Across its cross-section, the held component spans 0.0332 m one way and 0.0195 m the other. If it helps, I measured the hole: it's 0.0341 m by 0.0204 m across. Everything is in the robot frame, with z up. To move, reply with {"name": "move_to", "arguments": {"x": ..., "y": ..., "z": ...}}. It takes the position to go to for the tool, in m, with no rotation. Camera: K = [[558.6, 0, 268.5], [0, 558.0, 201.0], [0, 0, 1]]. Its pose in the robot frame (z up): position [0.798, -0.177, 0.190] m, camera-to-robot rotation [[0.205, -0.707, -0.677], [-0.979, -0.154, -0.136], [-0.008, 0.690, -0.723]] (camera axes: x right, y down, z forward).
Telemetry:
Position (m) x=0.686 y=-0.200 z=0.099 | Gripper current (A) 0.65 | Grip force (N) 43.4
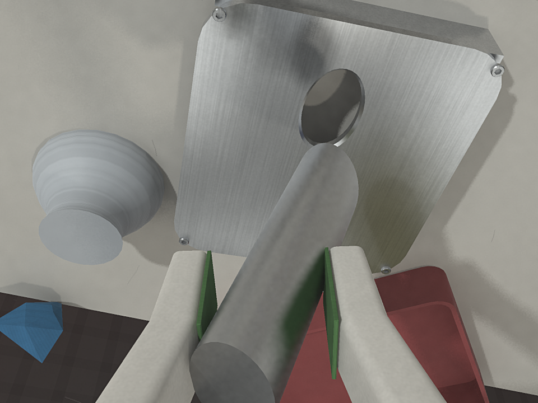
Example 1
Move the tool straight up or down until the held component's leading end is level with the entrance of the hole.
{"name": "move_to", "arguments": {"x": 0.686, "y": -0.200, "z": 0.057}}
